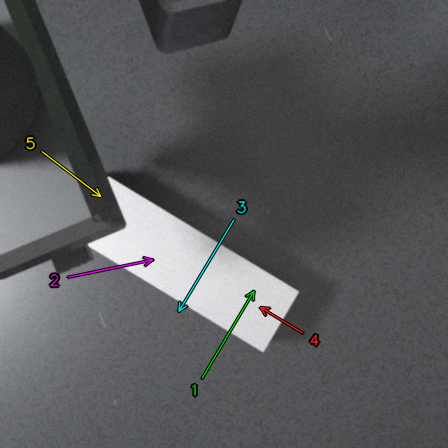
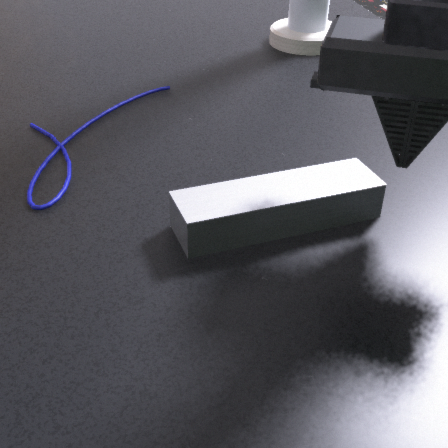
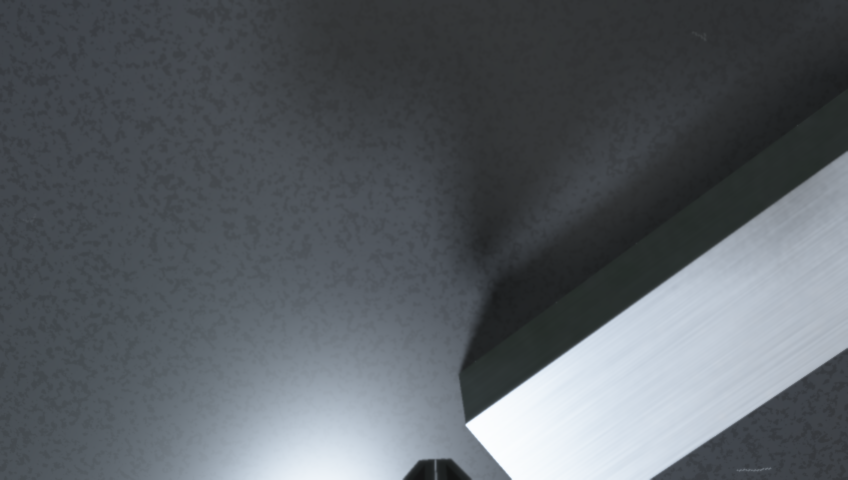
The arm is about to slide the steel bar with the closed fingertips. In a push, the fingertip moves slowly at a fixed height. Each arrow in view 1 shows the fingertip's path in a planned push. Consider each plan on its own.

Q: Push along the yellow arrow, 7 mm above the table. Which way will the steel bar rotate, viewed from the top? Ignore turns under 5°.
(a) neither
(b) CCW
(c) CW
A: a

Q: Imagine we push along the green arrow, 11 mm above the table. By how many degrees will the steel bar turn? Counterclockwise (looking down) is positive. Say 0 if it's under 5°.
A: 24
